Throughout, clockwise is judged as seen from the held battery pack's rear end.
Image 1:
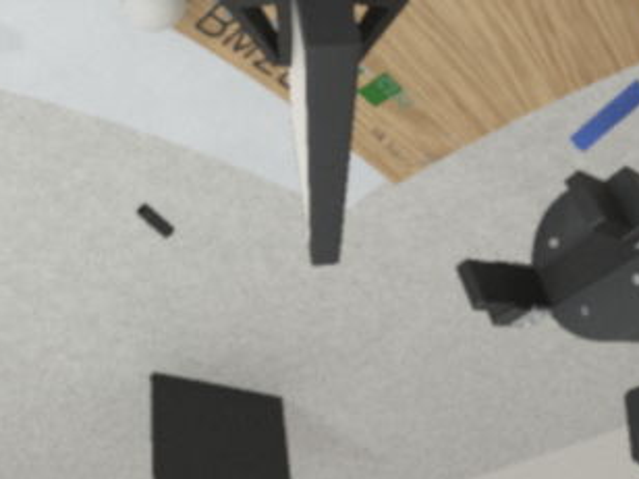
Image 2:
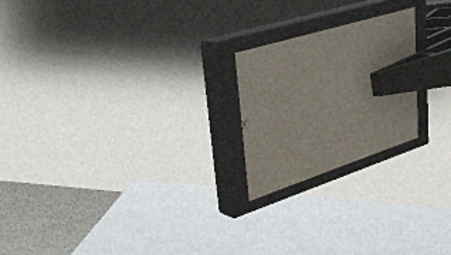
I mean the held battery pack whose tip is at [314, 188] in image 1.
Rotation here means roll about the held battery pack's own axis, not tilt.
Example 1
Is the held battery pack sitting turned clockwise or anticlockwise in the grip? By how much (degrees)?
Anticlockwise, 7 degrees
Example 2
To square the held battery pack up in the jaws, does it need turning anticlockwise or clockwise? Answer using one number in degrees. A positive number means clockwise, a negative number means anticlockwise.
7
